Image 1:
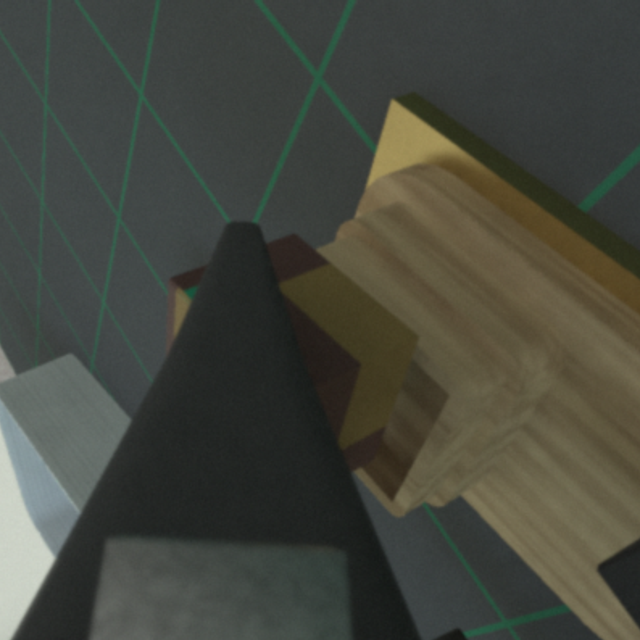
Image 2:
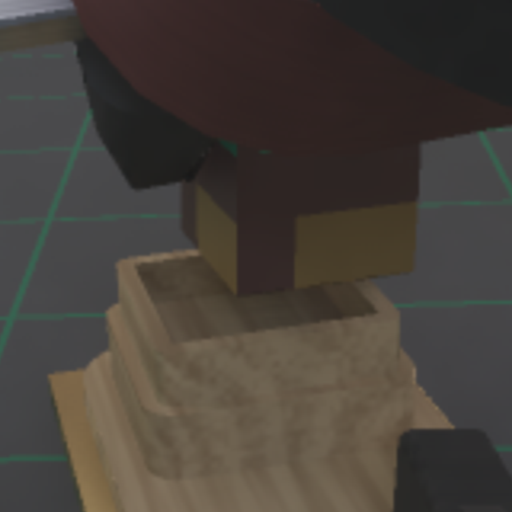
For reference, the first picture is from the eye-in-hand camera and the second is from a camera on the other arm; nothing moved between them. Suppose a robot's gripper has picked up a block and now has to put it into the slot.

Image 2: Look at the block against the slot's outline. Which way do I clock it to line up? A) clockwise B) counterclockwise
A
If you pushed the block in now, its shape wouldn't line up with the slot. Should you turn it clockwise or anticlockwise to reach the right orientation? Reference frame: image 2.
Turn it clockwise.
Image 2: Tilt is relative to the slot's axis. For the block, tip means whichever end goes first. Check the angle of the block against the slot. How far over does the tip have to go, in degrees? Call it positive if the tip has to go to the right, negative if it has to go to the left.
+2°
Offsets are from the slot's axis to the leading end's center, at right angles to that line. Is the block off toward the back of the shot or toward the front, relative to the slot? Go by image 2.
Toward the back
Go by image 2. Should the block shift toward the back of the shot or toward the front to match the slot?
Toward the front
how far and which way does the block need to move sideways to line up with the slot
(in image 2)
5.8 mm left
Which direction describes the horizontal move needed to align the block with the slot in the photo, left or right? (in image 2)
Left
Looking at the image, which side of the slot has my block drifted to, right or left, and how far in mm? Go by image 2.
Right, 5.8 mm
